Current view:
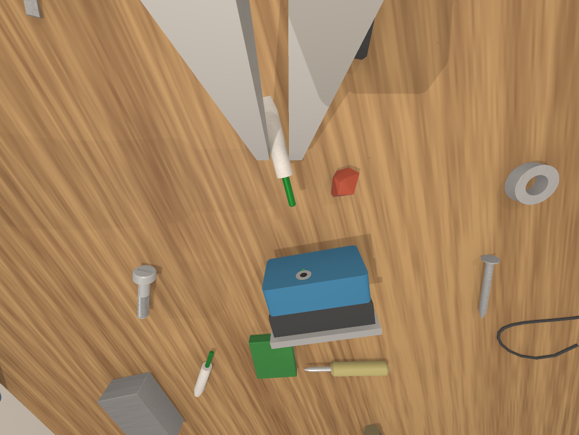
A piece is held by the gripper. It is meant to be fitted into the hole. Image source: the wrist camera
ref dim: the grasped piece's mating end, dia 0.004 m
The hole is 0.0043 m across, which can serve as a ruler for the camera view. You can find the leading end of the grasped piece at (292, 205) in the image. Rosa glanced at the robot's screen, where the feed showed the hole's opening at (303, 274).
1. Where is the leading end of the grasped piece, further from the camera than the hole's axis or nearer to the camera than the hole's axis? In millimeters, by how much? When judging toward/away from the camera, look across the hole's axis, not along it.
11 mm further
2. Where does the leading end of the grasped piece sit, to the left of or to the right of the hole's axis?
Right
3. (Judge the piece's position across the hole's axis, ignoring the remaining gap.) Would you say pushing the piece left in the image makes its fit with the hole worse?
No
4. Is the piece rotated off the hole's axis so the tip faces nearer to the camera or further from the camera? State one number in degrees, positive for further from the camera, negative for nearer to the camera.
0
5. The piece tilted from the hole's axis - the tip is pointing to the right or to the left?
Right
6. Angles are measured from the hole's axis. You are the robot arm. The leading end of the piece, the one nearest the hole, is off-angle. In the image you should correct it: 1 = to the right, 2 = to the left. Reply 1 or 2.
2
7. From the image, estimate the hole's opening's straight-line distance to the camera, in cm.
15.6 cm
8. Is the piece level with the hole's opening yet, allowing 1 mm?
No
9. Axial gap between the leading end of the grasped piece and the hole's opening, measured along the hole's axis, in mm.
39 mm
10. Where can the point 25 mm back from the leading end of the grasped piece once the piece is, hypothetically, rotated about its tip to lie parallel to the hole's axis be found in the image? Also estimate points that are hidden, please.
(283, 162)
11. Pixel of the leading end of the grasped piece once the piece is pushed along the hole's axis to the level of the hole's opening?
(305, 264)
